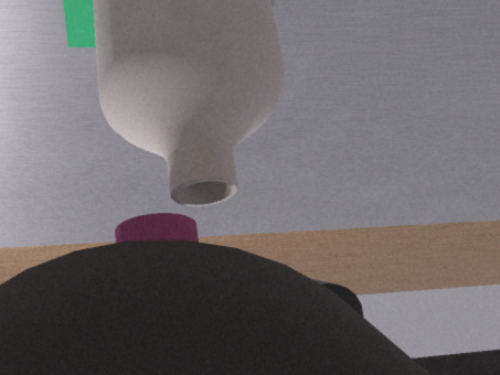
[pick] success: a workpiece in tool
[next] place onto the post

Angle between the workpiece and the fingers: 60°
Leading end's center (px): [155, 228]
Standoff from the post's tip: 8.4 mm
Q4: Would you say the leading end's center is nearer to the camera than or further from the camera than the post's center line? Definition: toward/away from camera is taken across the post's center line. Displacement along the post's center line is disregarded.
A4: Further
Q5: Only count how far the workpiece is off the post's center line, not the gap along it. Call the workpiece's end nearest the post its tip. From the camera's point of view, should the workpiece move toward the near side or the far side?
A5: Toward the near side.
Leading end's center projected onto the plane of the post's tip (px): [153, 203]
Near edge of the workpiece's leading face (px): [151, 213]
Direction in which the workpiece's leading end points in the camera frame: [-0.10, -0.95, 0.29]
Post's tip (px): [204, 193]
